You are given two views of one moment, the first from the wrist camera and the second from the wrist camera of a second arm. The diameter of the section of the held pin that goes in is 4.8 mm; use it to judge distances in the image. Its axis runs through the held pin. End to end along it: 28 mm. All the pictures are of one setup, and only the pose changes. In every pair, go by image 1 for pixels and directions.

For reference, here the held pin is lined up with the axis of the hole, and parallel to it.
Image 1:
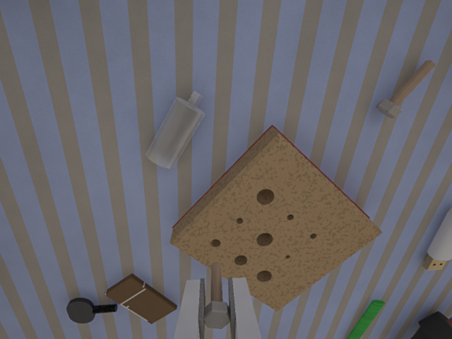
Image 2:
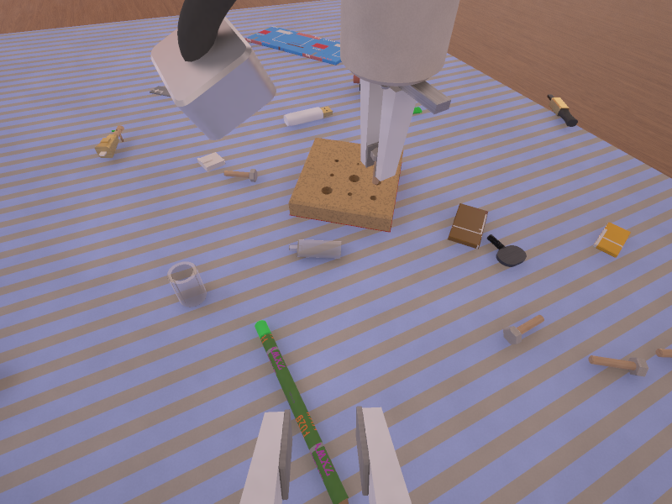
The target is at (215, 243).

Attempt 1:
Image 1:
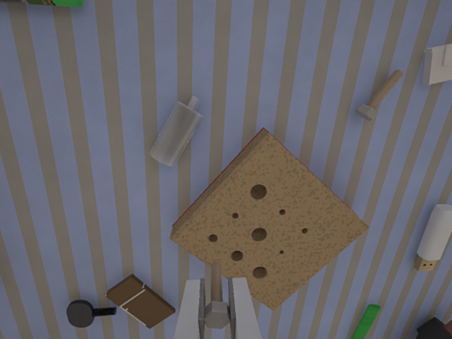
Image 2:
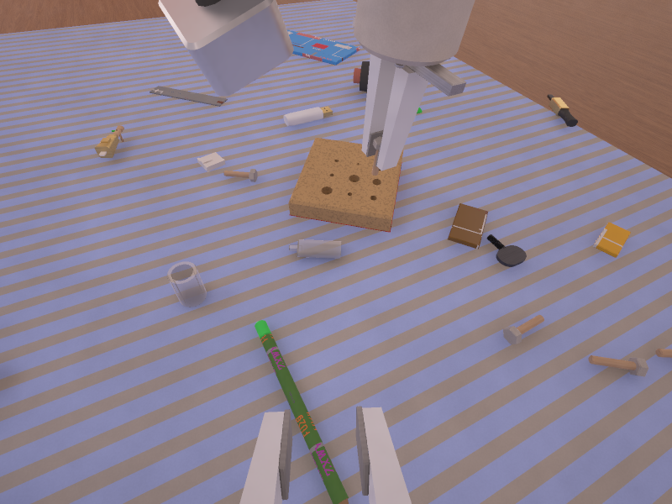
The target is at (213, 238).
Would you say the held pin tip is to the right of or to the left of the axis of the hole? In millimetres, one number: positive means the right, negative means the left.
1.2

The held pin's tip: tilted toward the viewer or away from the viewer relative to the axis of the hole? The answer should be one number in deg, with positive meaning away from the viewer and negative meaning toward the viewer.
-6

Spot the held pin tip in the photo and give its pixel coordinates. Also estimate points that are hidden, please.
(216, 264)

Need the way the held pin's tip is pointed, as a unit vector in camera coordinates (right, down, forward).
[-0.05, -0.40, 0.92]

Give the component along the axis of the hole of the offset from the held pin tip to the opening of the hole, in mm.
23.2

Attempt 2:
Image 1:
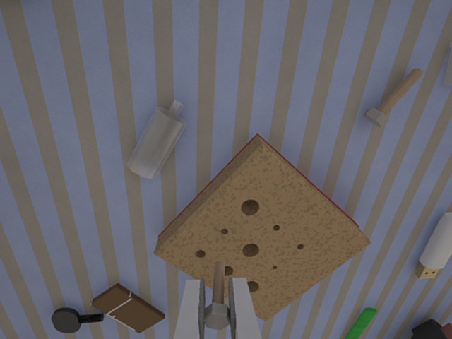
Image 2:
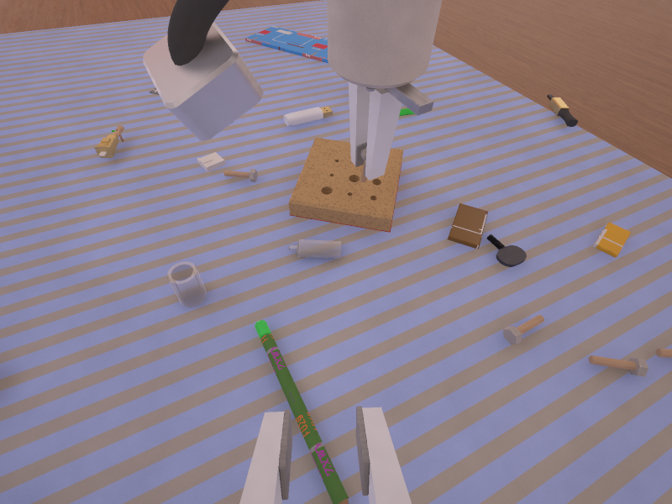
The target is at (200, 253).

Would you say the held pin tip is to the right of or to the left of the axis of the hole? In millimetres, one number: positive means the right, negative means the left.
9.6

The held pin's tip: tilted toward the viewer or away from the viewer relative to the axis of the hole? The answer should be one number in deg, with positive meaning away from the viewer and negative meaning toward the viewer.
-4

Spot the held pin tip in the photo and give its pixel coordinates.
(219, 263)

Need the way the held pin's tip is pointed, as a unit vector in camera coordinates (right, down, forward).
[0.02, -0.45, 0.89]

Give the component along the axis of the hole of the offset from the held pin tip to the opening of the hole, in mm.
11.3

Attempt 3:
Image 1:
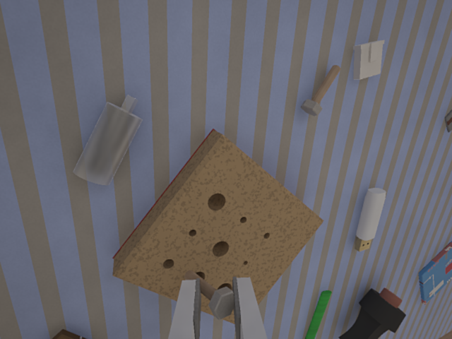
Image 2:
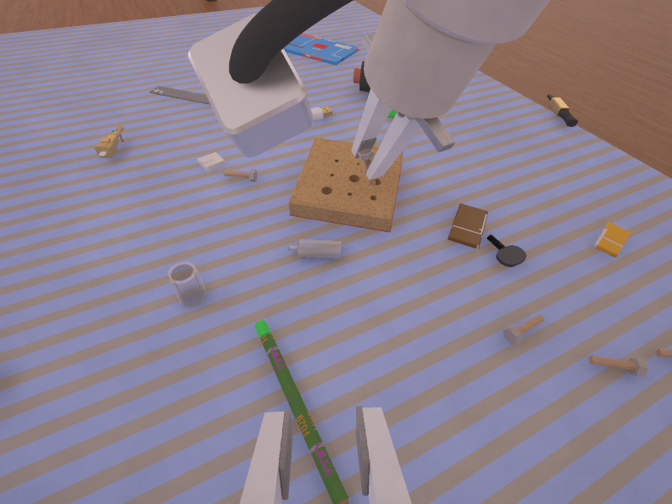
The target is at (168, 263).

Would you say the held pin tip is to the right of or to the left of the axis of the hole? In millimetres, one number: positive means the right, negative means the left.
7.2

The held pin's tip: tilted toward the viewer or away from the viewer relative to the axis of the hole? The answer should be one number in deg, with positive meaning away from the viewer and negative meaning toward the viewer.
4

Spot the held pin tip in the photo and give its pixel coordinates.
(188, 274)

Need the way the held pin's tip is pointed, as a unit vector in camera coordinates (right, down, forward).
[-0.64, -0.11, 0.76]

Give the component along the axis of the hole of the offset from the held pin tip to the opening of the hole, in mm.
5.7
